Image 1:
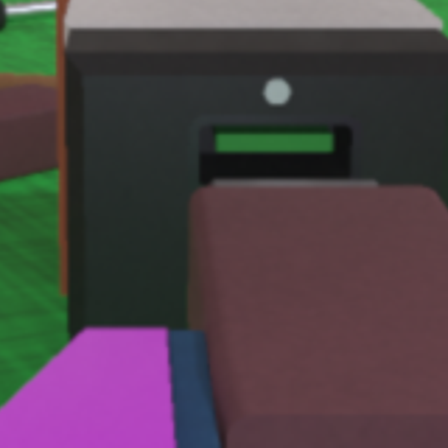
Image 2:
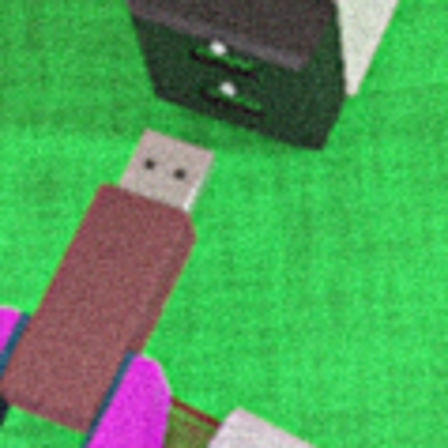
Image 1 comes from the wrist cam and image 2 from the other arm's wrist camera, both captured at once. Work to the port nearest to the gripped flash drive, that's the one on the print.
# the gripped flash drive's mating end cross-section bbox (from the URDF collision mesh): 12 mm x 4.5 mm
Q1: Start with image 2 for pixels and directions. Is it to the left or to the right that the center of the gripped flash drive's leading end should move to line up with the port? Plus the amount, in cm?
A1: 0.01 cm right
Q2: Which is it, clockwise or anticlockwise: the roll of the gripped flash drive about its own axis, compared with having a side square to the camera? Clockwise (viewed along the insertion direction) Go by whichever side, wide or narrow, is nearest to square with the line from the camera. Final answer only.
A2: Anticlockwise
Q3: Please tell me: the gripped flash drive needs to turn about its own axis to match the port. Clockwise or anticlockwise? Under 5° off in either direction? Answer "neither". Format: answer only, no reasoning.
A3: neither
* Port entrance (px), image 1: (274, 155)
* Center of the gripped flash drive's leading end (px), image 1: (293, 209)
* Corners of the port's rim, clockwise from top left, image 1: (198, 124), (352, 124), (350, 186), (197, 186)
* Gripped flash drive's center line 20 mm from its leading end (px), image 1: (325, 298)
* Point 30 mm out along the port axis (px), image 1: (315, 265)
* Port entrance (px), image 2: (223, 64)
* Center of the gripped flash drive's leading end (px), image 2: (181, 146)
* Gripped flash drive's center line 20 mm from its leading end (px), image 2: (129, 251)
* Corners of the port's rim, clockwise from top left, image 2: (186, 44), (256, 68), (260, 84), (190, 60)
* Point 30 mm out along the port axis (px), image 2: (147, 216)
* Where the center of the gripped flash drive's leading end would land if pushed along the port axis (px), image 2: (222, 64)
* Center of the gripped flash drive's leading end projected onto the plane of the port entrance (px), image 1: (273, 155)
